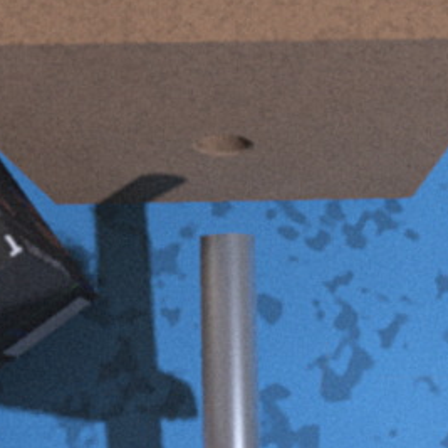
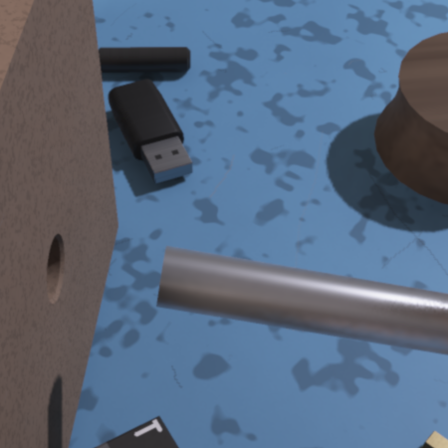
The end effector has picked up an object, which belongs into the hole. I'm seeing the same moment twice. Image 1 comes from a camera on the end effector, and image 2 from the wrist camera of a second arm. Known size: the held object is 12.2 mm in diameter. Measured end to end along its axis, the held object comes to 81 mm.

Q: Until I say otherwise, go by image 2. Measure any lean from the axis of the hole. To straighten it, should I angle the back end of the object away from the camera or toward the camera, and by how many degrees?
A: Toward the camera, 6 degrees

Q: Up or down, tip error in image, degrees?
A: Up 4°
